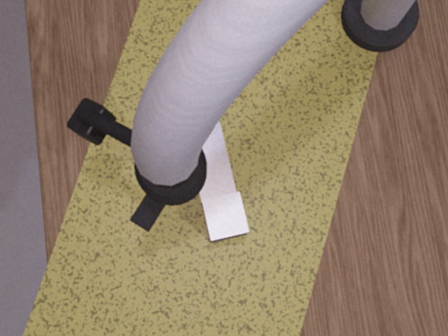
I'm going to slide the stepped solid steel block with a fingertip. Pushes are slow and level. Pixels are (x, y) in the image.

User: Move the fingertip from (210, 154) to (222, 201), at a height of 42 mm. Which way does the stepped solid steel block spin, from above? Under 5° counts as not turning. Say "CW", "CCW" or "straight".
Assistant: straight
